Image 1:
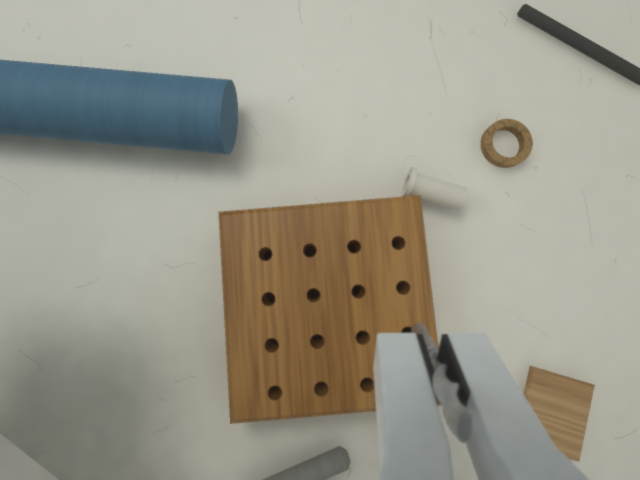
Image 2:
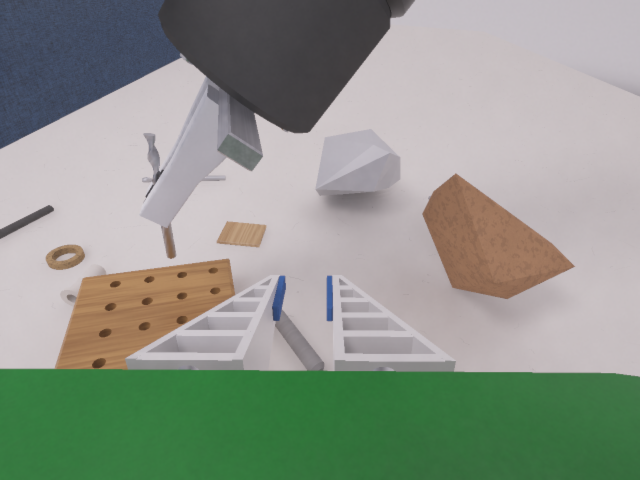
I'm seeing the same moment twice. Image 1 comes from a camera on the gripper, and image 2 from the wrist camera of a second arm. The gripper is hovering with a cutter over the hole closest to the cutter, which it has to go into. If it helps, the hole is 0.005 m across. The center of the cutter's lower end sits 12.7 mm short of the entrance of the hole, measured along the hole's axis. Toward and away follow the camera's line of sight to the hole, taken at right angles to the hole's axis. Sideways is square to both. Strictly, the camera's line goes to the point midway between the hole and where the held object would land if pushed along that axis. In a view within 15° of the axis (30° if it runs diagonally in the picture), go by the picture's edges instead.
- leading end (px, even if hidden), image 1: x=418, y=330
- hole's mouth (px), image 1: x=408, y=333
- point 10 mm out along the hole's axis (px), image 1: x=415, y=338
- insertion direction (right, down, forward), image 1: [0.00, 0.11, 0.99]
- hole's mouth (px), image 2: x=182, y=274
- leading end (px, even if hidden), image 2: x=171, y=256
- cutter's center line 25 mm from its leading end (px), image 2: x=165, y=219
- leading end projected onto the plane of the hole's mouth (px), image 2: x=176, y=274
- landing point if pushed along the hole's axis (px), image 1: x=409, y=324
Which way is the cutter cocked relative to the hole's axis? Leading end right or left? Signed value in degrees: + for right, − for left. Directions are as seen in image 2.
-1
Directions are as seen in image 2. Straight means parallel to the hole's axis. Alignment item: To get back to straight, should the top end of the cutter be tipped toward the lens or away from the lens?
The top end should be tipped 10° away from the lens.
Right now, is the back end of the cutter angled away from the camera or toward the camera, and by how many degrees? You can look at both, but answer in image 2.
Toward the camera, 10 degrees
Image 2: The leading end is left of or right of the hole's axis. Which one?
left
